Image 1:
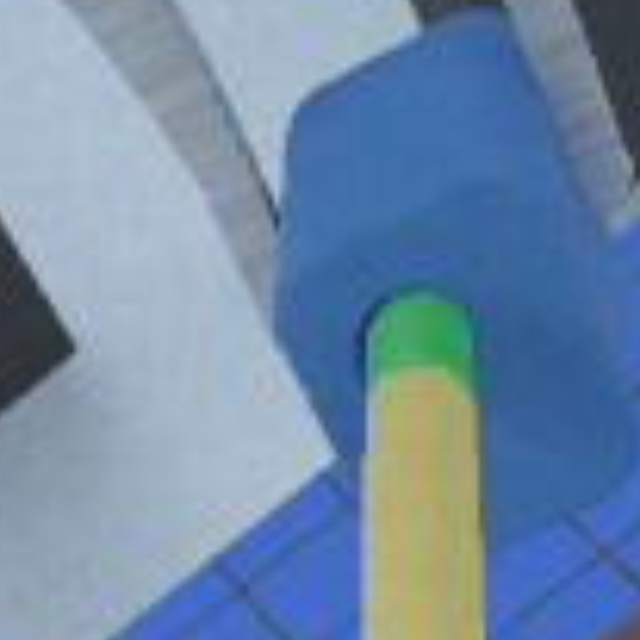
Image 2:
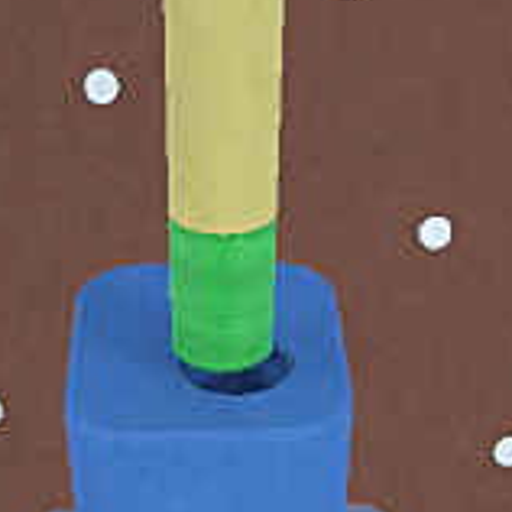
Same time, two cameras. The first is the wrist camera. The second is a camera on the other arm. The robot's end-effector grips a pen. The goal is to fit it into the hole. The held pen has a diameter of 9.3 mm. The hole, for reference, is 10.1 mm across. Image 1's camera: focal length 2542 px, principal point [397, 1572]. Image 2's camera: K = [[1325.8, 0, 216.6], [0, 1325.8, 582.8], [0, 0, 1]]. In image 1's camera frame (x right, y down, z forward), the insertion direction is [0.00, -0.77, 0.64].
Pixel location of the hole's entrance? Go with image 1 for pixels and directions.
[413, 353]
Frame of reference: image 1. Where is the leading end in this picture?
[419, 340]
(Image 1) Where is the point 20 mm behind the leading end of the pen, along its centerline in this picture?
[420, 459]
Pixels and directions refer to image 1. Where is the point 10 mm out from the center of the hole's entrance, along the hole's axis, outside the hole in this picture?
[414, 406]
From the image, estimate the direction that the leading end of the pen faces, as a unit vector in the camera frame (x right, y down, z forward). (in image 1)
[0.00, -0.79, 0.61]
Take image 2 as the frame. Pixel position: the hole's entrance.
[236, 362]
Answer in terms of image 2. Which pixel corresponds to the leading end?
[222, 353]
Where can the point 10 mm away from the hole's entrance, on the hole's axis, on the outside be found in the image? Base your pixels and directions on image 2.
[235, 266]
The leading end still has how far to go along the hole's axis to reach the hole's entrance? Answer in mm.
2.1 mm
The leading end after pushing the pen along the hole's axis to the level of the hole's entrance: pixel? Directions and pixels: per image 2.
[222, 372]
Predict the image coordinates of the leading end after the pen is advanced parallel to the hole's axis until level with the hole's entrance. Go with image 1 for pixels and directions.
[419, 330]
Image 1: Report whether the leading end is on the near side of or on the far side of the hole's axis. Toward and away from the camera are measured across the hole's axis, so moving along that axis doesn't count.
Near side
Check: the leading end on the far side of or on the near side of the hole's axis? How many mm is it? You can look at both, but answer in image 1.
2.0 mm to the near side
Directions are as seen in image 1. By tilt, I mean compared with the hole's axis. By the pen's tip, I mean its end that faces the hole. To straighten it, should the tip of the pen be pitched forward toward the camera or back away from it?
The tip should be pitched back away from the camera.
